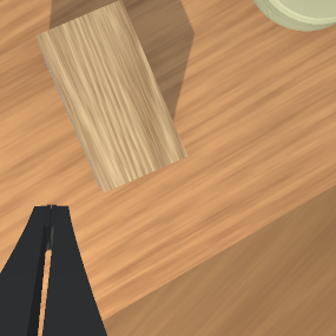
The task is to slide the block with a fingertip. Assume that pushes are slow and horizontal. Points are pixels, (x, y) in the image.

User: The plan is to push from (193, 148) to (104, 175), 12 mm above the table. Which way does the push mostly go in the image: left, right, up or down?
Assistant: left

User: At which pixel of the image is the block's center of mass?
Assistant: (108, 104)

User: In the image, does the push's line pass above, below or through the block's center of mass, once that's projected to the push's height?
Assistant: Below it

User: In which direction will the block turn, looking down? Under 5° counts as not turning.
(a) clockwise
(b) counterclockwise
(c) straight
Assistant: a
